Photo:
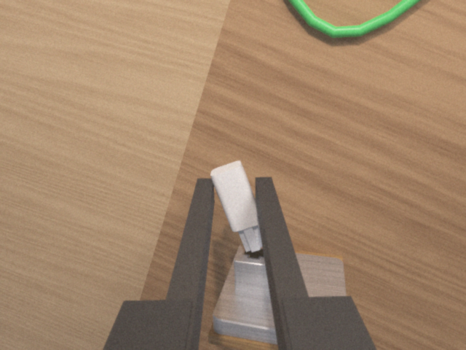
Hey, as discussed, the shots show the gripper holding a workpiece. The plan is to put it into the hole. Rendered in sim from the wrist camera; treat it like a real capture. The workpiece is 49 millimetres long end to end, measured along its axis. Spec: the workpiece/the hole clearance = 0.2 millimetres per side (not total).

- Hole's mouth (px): (255, 251)
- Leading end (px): (255, 246)
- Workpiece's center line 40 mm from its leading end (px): (231, 183)
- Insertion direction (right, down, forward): [0.03, 0.92, 0.40]
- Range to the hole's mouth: 19.2 cm
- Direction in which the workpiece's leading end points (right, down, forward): [0.34, 0.89, 0.30]
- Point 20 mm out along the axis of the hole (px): (255, 221)
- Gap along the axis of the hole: 3.4 mm
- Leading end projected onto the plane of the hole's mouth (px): (255, 251)

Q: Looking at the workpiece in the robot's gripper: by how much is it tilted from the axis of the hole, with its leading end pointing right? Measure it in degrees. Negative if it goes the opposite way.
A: 18.5

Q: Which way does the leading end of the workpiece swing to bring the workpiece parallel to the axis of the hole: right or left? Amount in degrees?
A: Left, 18.5°

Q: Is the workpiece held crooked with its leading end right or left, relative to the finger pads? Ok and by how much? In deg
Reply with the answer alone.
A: Right, 18.7°

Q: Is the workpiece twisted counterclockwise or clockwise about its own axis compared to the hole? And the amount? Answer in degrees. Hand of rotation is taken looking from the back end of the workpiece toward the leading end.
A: Counterclockwise, 14.2°

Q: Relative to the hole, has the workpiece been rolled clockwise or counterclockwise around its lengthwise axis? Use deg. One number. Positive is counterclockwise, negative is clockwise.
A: 14.2

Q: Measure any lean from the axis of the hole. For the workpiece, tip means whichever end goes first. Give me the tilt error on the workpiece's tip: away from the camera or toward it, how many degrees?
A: Toward the camera, 3.8°
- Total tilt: 18.9°
